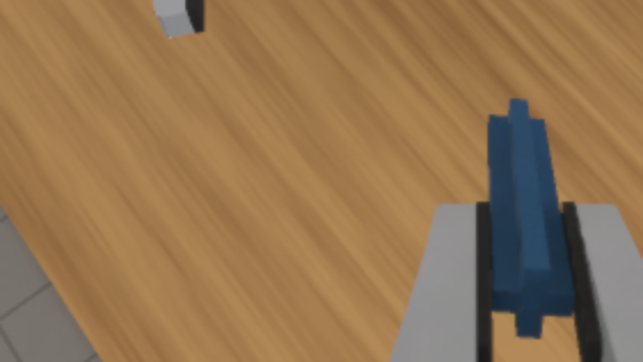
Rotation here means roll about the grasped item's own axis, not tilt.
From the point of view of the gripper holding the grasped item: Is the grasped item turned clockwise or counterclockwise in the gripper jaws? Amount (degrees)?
Clockwise, 5 deg
